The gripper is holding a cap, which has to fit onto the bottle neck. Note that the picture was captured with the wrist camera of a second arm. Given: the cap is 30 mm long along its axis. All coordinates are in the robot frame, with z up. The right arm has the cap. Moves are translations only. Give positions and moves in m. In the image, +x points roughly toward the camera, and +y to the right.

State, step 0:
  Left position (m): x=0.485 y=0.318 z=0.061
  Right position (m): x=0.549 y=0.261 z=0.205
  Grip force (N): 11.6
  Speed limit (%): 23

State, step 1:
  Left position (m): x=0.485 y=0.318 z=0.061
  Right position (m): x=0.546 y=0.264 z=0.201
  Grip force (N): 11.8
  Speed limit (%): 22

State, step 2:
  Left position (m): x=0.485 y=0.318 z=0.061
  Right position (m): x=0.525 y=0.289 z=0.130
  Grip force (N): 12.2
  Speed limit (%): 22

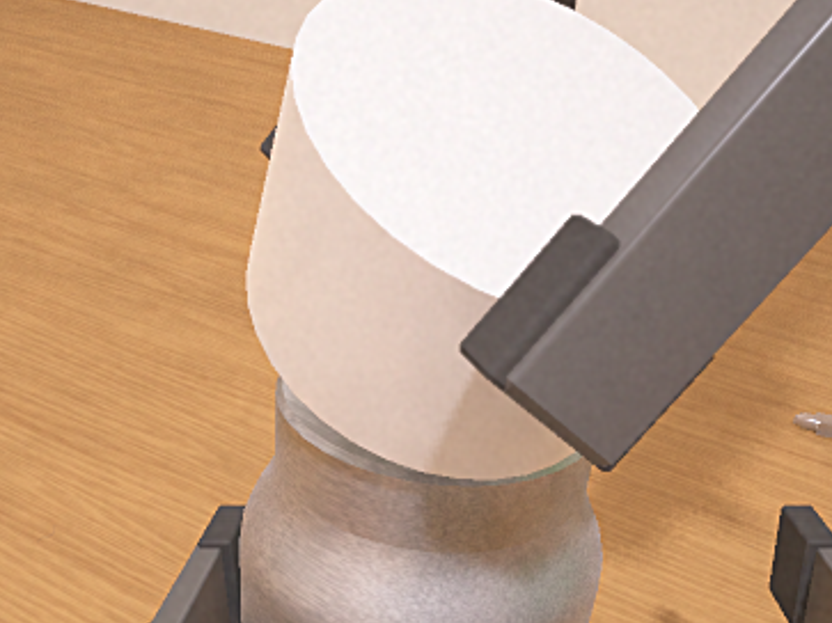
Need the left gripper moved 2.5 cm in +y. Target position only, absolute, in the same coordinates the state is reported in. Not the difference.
x=0.485 y=0.343 z=0.061
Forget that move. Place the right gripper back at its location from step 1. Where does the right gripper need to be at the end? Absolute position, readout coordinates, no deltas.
x=0.546 y=0.264 z=0.201
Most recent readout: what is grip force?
12.2 N
